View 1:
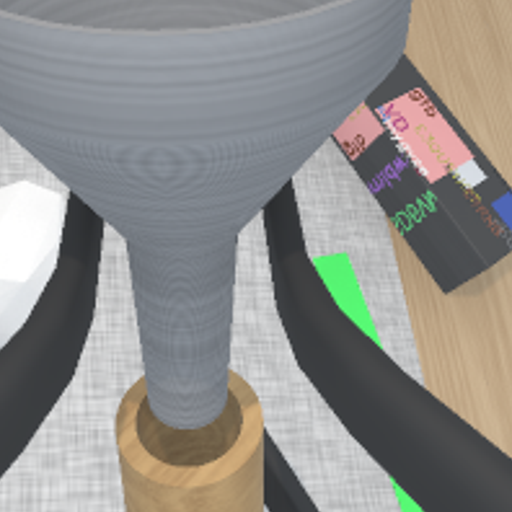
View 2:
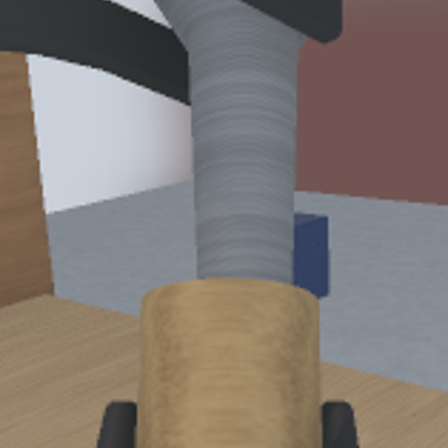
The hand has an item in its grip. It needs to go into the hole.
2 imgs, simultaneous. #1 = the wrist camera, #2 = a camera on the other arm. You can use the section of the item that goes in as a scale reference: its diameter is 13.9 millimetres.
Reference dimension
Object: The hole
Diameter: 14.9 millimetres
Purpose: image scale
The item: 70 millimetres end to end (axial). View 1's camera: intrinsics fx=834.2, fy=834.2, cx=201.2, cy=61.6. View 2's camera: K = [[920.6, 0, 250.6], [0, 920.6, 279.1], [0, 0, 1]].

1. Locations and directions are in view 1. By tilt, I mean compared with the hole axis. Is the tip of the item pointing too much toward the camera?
No

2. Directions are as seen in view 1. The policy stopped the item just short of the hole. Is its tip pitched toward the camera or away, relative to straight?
Its tip is pitched away from the camera.

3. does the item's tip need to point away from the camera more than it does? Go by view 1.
no

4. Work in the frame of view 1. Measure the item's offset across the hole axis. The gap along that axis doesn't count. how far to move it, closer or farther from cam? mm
closer, 2.4 mm

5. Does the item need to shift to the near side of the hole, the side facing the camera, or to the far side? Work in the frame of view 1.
near

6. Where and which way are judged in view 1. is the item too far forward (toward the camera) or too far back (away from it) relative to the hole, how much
too far back, 2.4 mm
